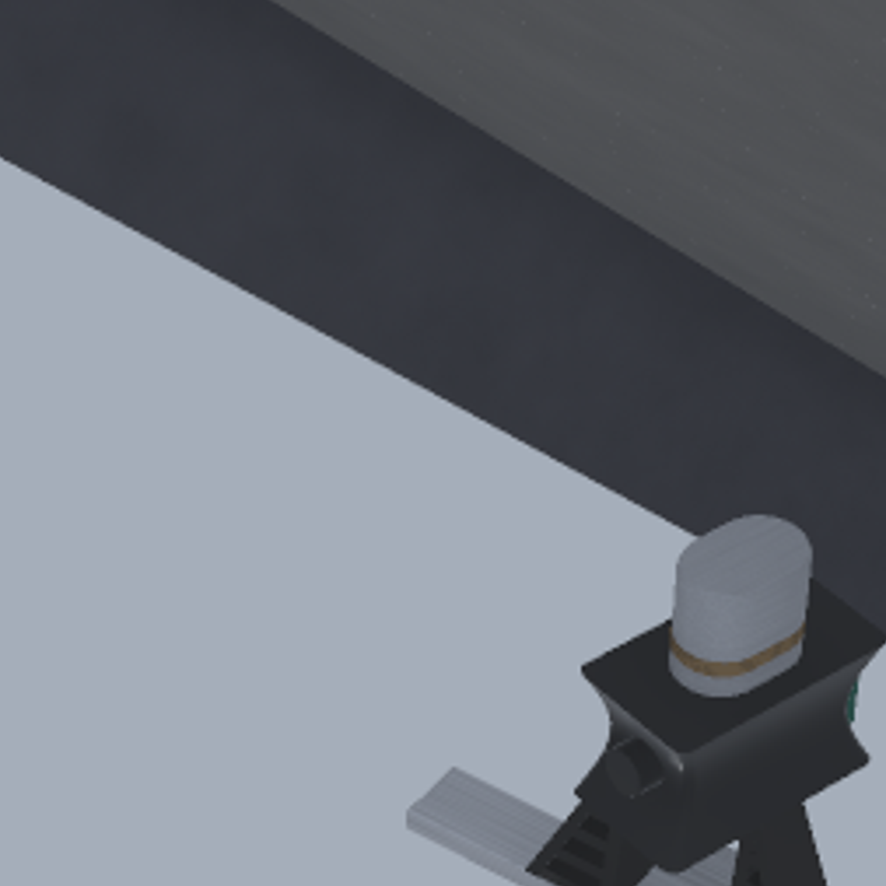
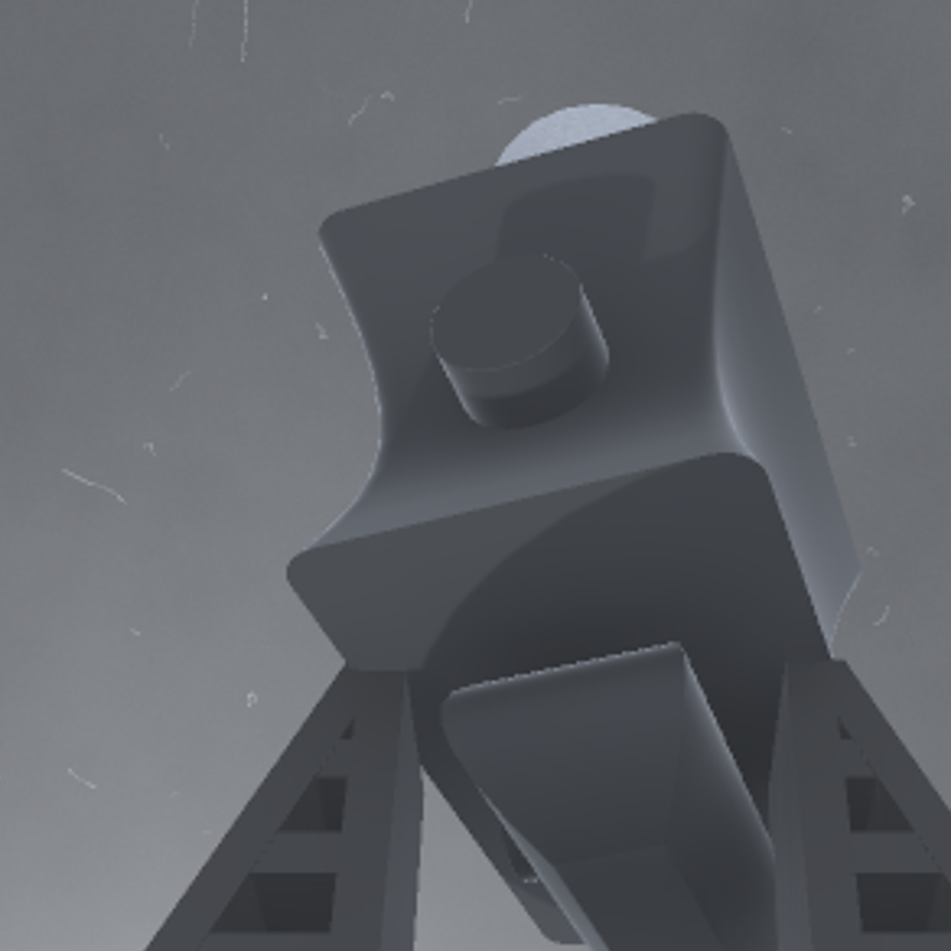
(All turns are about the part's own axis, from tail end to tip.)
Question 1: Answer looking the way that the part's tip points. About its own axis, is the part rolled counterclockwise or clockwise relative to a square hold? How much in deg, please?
counterclockwise, 18°

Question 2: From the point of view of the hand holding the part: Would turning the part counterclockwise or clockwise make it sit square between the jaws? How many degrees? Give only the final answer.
clockwise, 18°
